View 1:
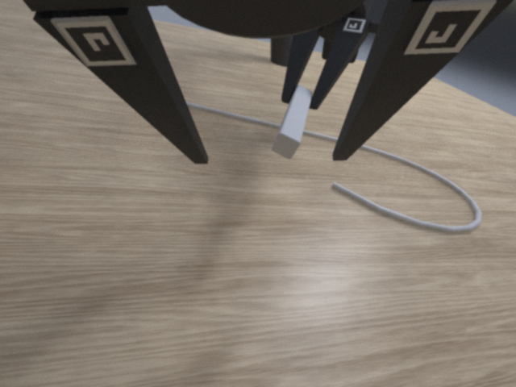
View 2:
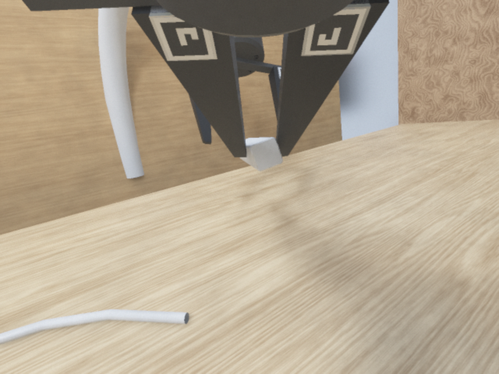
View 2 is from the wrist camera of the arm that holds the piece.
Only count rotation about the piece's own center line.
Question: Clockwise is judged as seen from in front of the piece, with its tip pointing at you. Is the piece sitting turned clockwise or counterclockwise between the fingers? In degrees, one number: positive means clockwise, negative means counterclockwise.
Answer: 19

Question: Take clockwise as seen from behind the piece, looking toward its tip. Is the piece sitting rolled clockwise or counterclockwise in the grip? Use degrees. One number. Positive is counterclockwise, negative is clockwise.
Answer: 19

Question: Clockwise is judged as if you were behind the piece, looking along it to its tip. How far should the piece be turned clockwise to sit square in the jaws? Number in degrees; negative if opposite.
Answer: 19

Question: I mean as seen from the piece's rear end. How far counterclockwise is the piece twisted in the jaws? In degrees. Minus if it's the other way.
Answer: 19
